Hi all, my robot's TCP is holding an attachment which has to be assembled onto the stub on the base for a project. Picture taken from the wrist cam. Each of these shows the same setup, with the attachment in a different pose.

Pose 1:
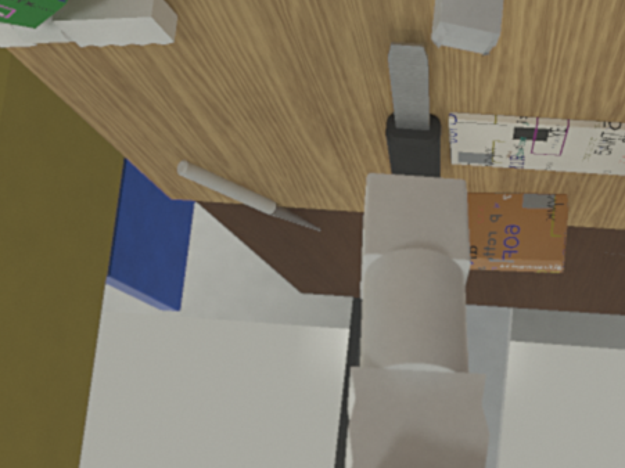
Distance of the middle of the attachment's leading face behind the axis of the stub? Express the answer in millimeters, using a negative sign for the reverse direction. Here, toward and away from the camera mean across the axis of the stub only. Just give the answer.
-0.6

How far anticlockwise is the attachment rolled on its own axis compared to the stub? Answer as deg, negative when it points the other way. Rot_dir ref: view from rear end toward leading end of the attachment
8.2

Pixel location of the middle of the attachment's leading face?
(413, 200)

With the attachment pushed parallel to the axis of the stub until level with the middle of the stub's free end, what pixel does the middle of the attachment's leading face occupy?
(430, 39)

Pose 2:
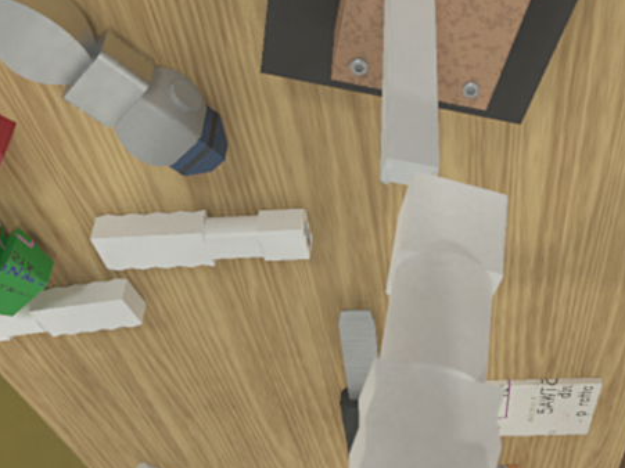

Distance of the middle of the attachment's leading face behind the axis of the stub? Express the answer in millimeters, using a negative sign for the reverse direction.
-12.0

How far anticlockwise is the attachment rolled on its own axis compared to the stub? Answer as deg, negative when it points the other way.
0.0

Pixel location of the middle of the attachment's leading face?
(452, 205)

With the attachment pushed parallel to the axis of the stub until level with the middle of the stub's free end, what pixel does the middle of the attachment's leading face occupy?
(449, 121)

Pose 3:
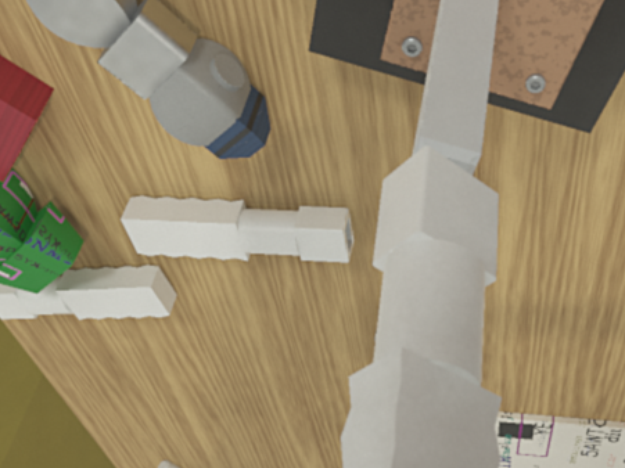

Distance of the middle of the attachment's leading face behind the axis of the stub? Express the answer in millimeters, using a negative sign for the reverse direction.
0.2

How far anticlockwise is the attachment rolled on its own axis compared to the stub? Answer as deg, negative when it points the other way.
-26.5

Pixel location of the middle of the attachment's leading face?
(441, 187)

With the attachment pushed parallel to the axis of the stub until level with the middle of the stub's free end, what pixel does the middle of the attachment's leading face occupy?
(444, 165)

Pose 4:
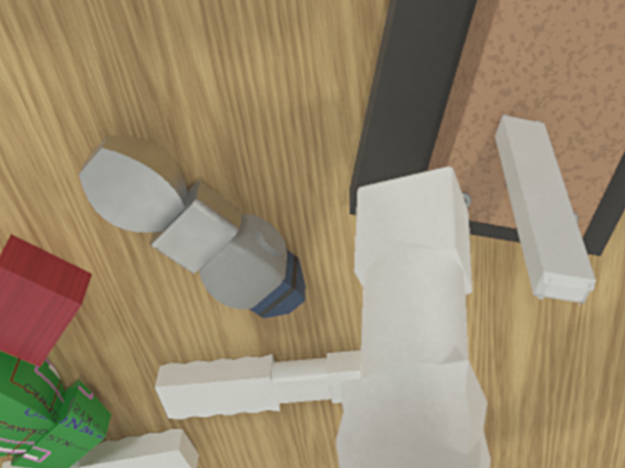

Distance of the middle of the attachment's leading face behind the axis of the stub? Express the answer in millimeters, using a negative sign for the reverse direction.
-26.1

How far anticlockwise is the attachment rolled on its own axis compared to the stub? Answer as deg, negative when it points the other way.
31.1

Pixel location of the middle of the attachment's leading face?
(413, 200)

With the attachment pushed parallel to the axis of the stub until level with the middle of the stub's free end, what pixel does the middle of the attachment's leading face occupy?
(412, 190)

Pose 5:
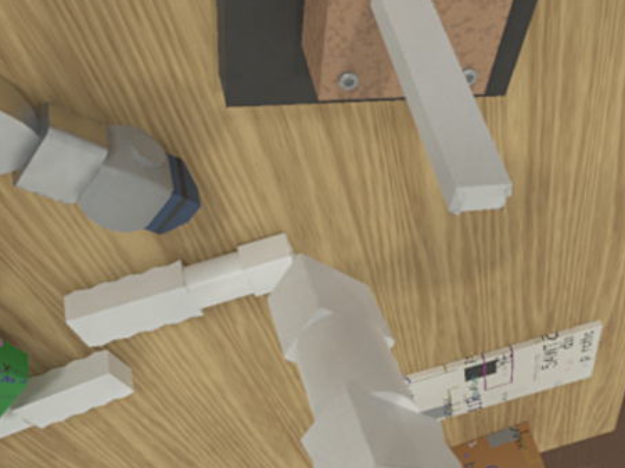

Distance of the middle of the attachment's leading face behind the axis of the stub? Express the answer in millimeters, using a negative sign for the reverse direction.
4.6

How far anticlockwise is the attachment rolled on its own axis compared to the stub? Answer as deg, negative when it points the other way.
-33.1

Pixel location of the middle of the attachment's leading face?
(318, 292)

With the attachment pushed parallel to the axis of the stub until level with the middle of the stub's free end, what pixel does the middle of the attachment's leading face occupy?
(315, 280)
